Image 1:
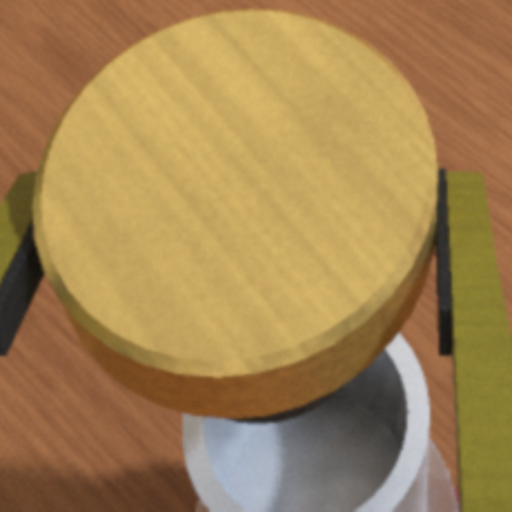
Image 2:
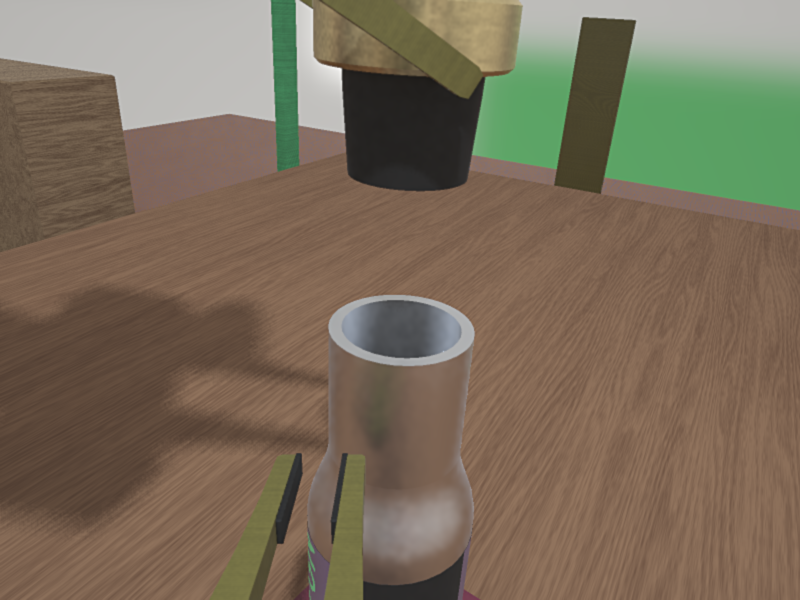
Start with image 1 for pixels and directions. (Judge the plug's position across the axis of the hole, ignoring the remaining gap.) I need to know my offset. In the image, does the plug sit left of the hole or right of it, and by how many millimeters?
Left of it, 2 mm

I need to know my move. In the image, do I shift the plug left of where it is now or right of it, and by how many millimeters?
Right of it, 2 mm
